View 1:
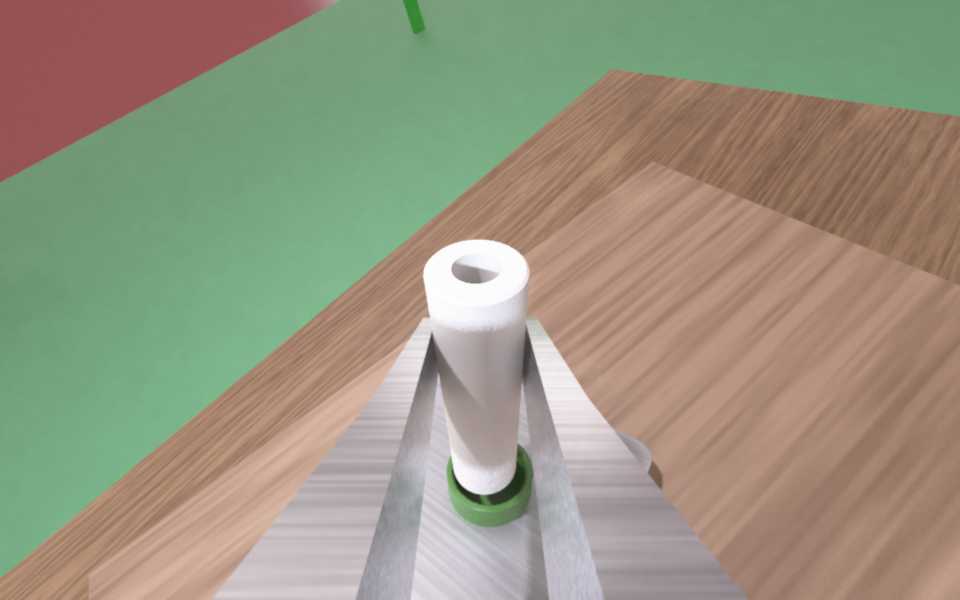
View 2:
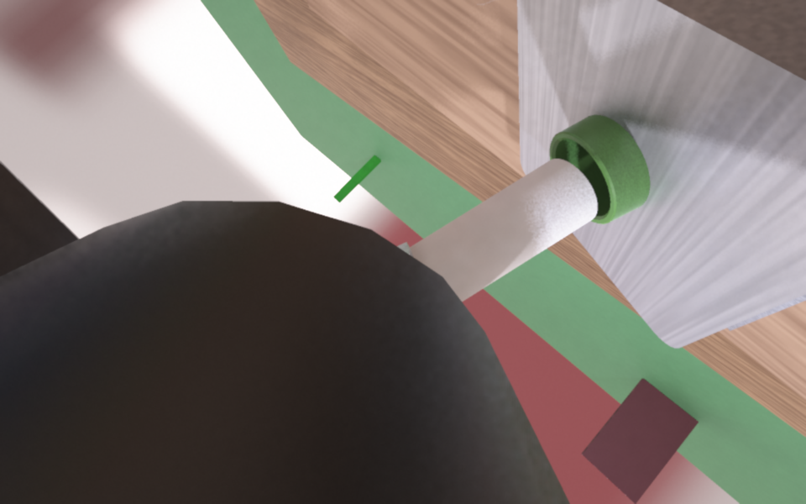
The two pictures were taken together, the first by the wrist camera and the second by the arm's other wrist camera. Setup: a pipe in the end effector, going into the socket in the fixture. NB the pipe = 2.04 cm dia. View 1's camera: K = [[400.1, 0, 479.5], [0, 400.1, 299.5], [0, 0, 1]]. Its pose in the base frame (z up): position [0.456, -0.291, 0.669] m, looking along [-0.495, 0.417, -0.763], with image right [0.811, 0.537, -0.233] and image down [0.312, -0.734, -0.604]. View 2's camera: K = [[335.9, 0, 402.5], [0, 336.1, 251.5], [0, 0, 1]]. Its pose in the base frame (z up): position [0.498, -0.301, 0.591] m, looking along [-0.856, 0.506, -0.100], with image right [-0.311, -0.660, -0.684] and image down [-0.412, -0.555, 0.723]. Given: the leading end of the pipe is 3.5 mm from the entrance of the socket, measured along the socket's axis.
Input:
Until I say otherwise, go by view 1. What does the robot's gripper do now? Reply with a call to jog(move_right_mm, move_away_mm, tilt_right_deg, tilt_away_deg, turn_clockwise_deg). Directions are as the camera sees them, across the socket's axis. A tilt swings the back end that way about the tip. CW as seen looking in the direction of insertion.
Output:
jog(1.6, 0.1, 1, 8, 0)
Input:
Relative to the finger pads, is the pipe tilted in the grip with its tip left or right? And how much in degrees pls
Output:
right, 2 degrees
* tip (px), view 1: (484, 462)
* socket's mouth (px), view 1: (489, 468)
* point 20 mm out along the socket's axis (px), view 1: (489, 429)
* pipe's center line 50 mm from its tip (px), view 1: (480, 365)
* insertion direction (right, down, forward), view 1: [0.02, 0.83, 0.56]
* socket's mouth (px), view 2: (578, 179)
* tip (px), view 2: (568, 191)
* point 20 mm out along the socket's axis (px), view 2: (513, 213)
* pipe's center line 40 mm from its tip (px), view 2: (449, 265)
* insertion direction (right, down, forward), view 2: [0.88, -0.47, -0.09]
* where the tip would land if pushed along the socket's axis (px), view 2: (580, 184)
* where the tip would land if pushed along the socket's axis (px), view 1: (484, 468)
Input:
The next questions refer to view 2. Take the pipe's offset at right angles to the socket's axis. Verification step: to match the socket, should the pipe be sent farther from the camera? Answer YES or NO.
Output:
NO
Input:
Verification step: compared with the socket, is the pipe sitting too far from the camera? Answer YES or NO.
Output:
YES
